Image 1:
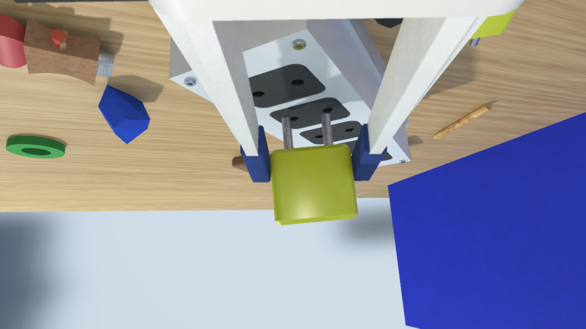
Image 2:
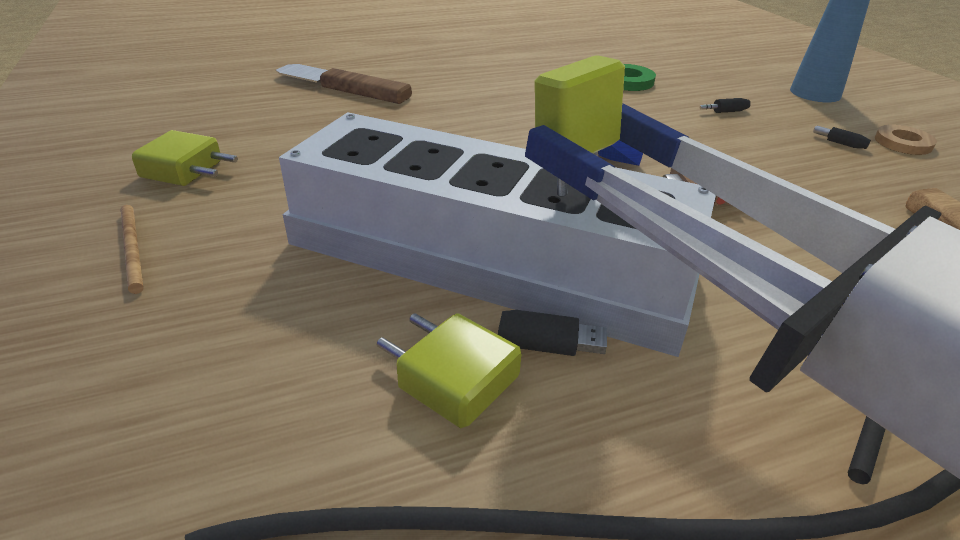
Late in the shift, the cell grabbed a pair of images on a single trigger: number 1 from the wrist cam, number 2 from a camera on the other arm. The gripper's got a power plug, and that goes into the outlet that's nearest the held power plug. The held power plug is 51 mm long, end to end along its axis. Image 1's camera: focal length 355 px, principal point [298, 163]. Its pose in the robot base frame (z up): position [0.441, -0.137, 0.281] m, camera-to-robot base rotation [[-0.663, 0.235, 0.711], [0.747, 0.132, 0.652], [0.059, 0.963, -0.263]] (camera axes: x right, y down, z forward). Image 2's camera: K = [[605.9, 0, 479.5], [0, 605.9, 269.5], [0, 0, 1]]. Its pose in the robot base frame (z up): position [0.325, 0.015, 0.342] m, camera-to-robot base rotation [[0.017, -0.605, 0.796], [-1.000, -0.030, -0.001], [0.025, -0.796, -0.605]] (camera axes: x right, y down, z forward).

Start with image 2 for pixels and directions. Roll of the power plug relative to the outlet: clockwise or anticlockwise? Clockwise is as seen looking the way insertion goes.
clockwise
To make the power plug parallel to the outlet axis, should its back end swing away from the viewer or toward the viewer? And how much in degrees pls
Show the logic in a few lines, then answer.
If it were straight, the power plug would be seen about 61° from end-on
It's seen about 63° from end-on
Its back end leans 63 - 61 = 2° away from the viewer, so its leading end points toward the viewer
Answer: 2° toward
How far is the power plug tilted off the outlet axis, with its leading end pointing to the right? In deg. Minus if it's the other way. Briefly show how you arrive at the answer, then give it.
Leading end at [577, 187]
50 mm back along its center line: [580, 70]
If it were straight, that would be at [593, 72]
The difference has a component of 12.7 px to the left
At about 2.63 px/mm, that's 12.7 / 2.63 = 4.8 mm
Its back end leans asin(4.8 / 50) = 6° that way, so its leading end points to the right
Answer: 6
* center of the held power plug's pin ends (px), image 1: [305, 115]
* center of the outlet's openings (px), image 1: [310, 114]
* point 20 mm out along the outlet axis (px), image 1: [313, 152]
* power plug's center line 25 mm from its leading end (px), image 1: [310, 166]
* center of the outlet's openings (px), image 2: [560, 189]
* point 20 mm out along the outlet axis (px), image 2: [565, 147]
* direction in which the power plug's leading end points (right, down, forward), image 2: [0.06, 0.82, 0.56]
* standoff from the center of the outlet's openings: 3.0 mm
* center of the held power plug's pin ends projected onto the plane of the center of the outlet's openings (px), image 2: [576, 193]
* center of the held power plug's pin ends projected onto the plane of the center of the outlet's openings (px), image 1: [305, 109]
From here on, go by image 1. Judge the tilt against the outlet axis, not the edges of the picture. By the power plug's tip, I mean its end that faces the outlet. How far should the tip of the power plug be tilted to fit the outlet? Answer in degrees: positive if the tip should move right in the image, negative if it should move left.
+2°
